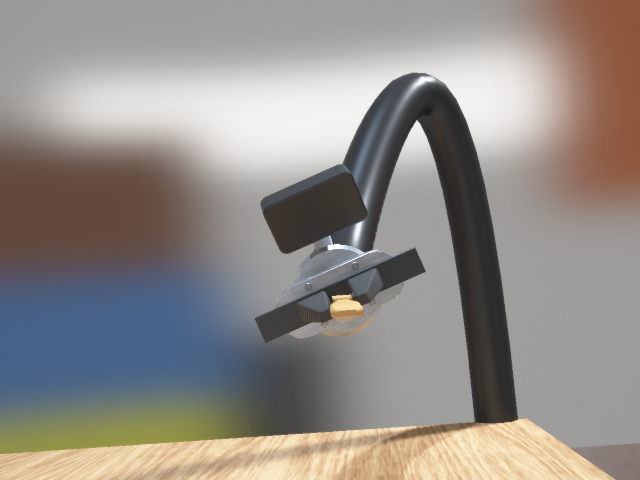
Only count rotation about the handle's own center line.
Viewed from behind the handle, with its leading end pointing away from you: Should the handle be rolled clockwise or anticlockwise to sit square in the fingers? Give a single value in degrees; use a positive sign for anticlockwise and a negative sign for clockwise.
-19.5
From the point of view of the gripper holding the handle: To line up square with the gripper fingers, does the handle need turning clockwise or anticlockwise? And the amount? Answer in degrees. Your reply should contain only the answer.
Clockwise, 19.5°
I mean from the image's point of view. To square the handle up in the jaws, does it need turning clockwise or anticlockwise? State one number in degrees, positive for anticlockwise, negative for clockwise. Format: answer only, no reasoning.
19.5
